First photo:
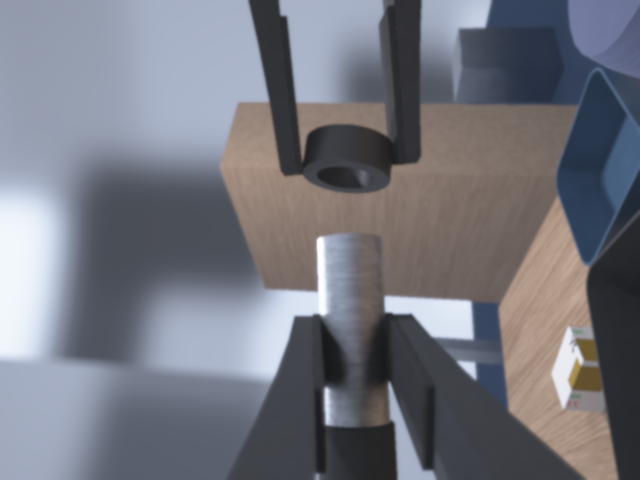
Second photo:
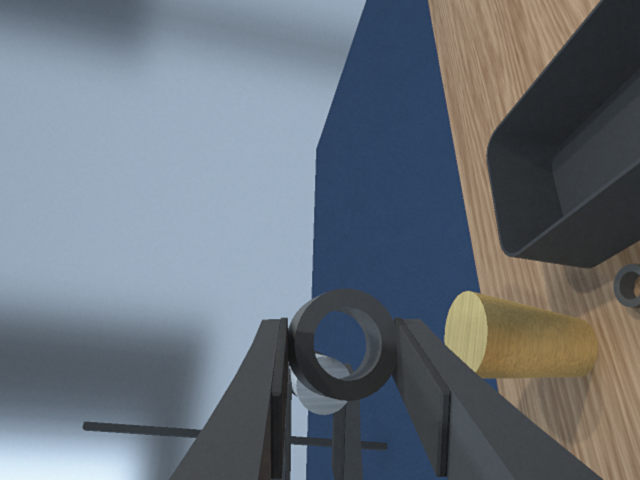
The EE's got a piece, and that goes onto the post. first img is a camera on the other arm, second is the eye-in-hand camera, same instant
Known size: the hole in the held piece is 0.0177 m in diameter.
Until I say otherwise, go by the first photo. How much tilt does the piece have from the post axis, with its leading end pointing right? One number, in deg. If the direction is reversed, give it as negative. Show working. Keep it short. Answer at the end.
Leading end at (345,178)
10 mm back along its center line: (349,148)
If it were straight, that would be at (344,147)
The difference has a component of 4.7 px right
At about 3.25 px/mm, that's 4.7 / 3.25 = 1.4 mm
Its back end leans asin(1.4 / 10) = 8° that way, so its leading end points left
Answer: -8
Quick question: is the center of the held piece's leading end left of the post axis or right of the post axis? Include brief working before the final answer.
Leading end at (345,178), post at (349,239)
Gap along the axis ≈ 21.8 mm
Pushed straight on, it lands at (347,248)
Its miss has a component of 2.2 px left
Scale that way ≈ 3.55 px/mm
Offset = 2.2 / 3.55 = 0.6 mm
Answer: Left
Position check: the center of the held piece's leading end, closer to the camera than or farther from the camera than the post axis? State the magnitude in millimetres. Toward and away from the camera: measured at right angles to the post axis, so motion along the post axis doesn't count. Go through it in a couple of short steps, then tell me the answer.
Leading end at (345,178), post at (349,239)
Gap along the axis ≈ 21.8 mm
Pushed straight on, it lands at (347,248)
Its miss has a component of 8.5 px farther from the camera
Scale that way ≈ 0.68 px/mm
Offset = 8.5 / 0.68 = 12.5 mm
Answer: 12.5 mm farther
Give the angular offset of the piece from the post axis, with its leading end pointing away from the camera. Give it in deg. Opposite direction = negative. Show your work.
Leading end at (345,178)
10 mm back along its center line: (349,148)
If it were straight, that would be at (344,147)
The difference has a component of 0.6 px farther from the camera
At about 1.25 px/mm, that's 0.6 / 1.25 = 0.5 mm
Its back end leans asin(0.5 / 10) = 3° that way, so its leading end points closer to the camera
Answer: -3
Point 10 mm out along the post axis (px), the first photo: (348,204)
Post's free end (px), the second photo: (324,385)
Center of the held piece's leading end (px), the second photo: (335,344)
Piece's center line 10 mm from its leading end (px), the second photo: (347,343)
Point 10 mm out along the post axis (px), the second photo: (328,388)
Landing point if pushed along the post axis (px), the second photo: (324,343)
